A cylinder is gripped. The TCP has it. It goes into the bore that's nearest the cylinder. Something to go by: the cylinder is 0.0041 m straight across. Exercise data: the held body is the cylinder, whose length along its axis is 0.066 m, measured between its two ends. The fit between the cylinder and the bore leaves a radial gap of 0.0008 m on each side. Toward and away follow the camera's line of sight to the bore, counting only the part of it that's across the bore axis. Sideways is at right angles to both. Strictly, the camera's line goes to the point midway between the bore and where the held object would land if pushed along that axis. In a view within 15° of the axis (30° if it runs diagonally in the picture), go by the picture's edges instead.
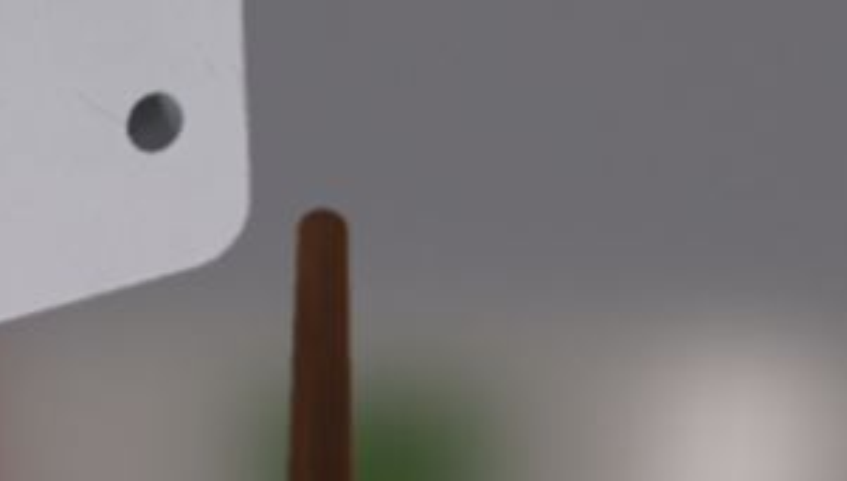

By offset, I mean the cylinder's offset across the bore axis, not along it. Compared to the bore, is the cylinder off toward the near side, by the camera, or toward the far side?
Toward the far side, 2 mm.
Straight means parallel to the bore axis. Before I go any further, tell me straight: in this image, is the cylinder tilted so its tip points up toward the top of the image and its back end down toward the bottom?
Yes
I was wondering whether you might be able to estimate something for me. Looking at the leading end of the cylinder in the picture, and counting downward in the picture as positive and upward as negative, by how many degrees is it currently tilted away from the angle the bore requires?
-21°
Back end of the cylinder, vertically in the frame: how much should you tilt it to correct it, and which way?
21°, up
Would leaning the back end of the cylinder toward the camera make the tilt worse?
Yes
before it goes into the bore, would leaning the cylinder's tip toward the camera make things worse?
no
